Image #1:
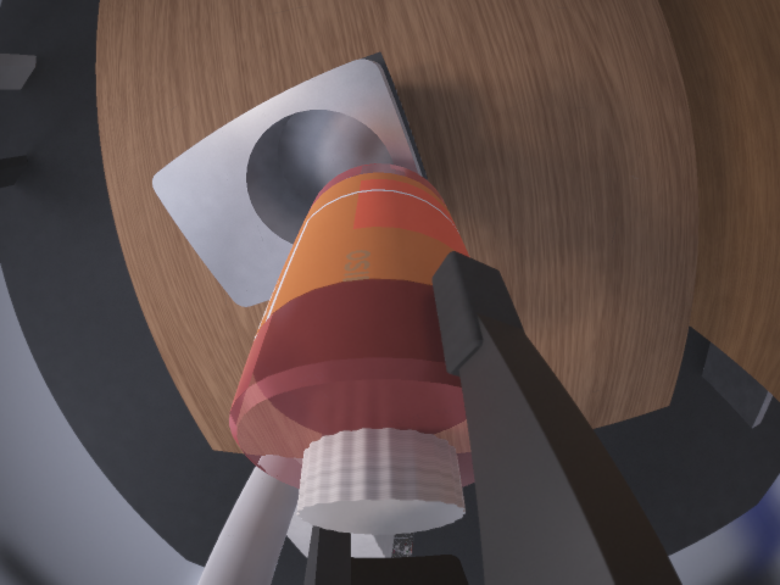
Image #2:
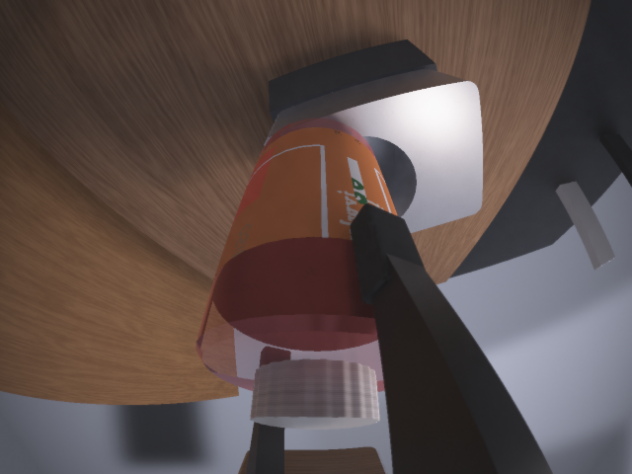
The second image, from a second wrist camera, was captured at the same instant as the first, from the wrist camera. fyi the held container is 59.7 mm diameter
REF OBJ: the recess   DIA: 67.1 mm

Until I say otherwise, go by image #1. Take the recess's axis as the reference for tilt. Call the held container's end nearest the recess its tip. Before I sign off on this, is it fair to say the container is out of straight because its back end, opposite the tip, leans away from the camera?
No

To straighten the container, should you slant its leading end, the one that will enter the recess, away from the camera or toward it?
toward

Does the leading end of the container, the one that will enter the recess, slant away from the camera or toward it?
away

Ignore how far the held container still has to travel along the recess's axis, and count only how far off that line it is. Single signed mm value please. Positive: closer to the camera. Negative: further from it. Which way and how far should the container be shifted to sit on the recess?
8.8

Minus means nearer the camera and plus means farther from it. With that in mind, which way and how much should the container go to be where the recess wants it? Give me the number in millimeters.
-8.8 mm

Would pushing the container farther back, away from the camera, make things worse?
Yes

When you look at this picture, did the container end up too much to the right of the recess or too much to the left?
right
